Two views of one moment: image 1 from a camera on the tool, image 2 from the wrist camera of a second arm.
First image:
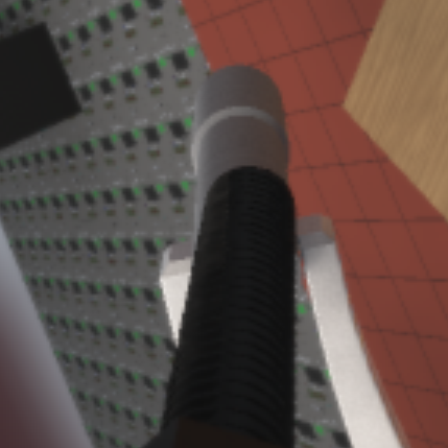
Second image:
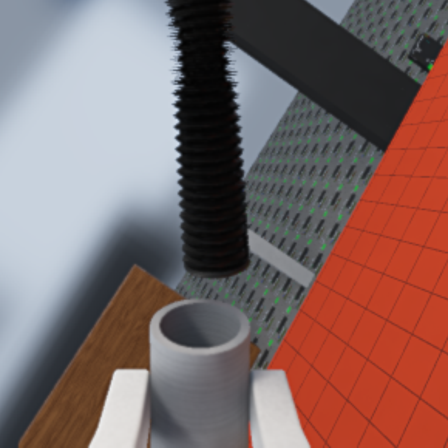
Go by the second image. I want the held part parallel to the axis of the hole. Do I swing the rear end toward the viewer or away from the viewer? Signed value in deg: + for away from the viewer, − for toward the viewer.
-1

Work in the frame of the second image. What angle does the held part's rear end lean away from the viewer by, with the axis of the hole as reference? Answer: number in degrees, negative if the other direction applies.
+1

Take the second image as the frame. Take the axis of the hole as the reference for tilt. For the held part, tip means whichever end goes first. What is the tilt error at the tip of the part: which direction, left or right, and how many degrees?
Right, 4°

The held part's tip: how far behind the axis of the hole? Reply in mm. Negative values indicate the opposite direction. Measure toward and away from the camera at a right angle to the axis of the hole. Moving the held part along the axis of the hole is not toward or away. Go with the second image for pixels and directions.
+15.7

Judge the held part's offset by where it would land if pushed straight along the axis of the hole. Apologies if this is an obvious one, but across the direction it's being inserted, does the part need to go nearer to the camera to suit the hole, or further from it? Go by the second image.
nearer
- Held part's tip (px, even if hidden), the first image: (250, 207)
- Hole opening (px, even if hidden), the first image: (246, 277)
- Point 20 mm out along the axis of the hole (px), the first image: (250, 342)
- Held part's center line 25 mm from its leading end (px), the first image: (242, 282)
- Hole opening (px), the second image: (200, 323)
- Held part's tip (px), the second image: (216, 264)
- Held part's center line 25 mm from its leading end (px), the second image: (209, 157)
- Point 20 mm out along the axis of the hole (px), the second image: (200, 226)
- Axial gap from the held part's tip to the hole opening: 5.2 mm
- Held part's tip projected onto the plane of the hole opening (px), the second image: (216, 286)
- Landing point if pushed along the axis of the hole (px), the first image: (249, 193)
